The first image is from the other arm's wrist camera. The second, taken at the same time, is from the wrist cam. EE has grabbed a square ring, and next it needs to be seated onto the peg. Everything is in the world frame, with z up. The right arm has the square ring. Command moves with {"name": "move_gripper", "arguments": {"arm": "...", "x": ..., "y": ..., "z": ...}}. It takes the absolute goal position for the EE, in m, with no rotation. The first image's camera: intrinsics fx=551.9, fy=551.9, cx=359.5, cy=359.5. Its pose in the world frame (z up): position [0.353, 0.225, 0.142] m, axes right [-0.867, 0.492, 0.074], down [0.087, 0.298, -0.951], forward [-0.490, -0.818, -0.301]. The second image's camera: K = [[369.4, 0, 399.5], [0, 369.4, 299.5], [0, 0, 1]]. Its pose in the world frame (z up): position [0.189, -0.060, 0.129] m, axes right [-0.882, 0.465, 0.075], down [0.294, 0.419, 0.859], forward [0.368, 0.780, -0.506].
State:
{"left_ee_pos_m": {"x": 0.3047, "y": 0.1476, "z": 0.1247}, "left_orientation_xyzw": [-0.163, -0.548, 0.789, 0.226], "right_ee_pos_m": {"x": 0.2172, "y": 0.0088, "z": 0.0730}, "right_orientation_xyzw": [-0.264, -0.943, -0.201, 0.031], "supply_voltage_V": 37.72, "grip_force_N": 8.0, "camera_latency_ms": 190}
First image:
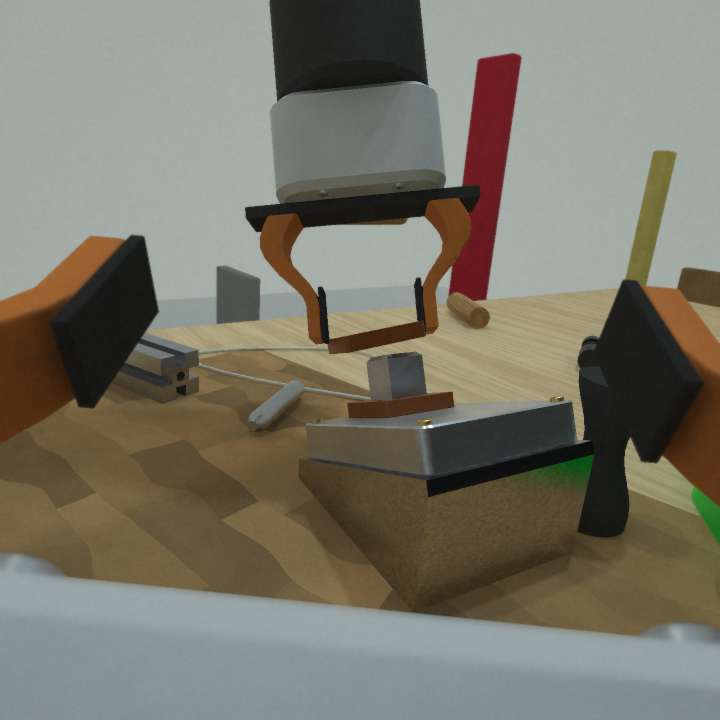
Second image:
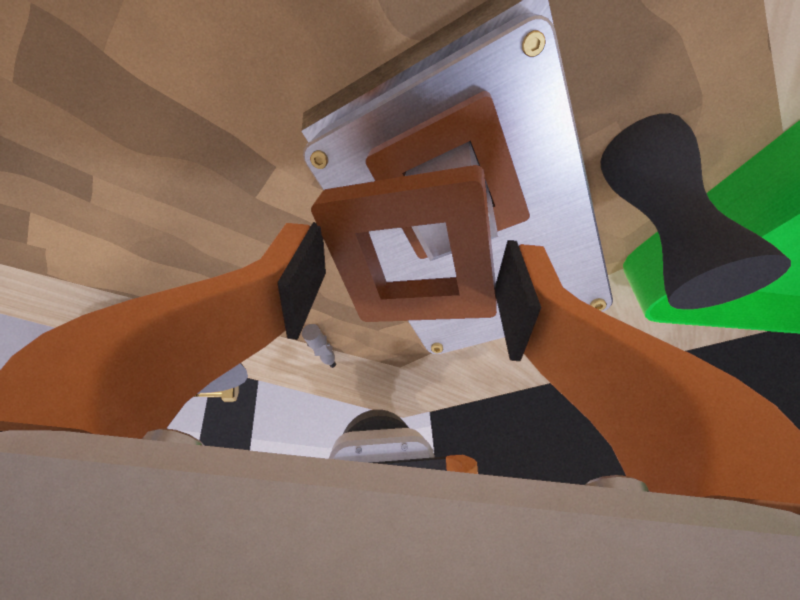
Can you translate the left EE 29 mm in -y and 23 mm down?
{"name": "move_gripper", "arguments": {"arm": "left", "x": 0.3047, "y": 0.1186, "z": 0.1017}}
